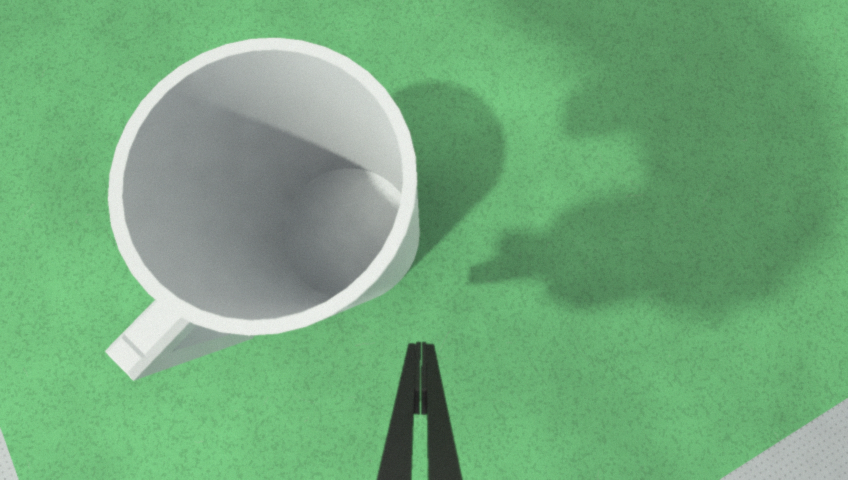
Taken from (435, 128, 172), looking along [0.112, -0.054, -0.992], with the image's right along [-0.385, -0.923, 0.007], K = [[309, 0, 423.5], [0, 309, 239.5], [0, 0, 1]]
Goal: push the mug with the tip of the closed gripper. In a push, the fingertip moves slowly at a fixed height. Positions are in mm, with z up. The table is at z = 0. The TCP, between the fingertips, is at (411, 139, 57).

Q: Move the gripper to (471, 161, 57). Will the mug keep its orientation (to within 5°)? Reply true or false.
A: true

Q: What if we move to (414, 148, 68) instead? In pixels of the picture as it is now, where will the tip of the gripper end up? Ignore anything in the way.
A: (391, 363)

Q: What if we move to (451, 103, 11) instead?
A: (454, 231)
